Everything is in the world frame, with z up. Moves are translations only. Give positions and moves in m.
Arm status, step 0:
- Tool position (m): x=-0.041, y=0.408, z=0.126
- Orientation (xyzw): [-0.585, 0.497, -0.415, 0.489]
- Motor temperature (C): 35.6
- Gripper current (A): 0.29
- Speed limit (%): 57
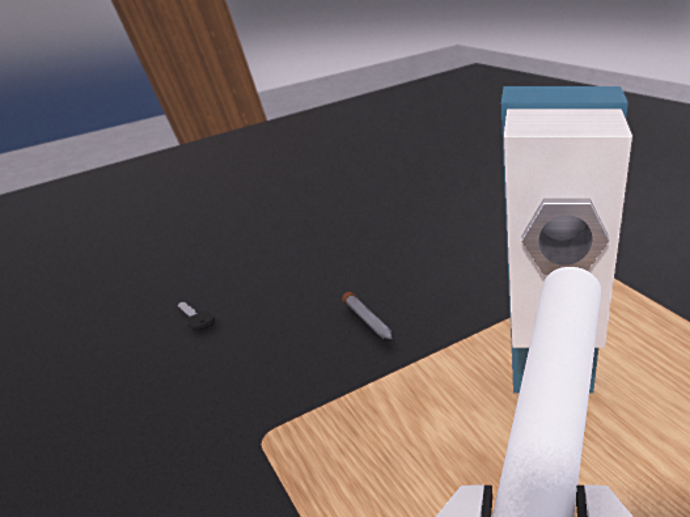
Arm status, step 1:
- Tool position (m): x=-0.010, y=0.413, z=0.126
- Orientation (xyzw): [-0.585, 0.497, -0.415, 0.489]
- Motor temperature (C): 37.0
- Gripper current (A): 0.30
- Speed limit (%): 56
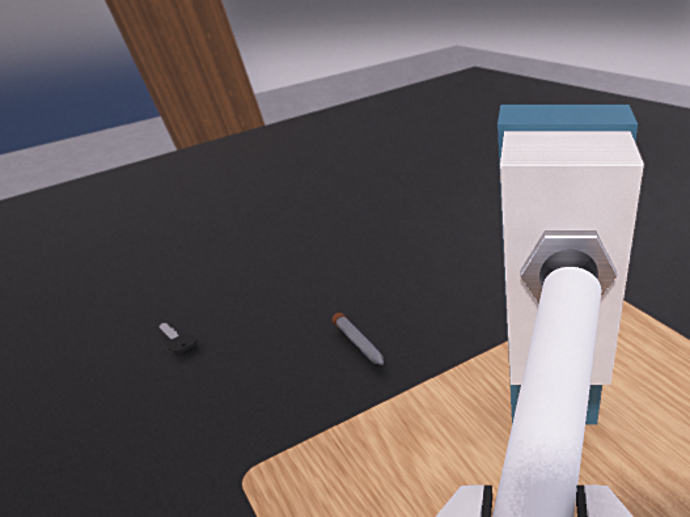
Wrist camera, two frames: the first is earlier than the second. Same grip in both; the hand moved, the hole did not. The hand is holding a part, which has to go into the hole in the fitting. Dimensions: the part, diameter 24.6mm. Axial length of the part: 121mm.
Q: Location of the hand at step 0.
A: x=-0.041, y=0.408, z=0.126
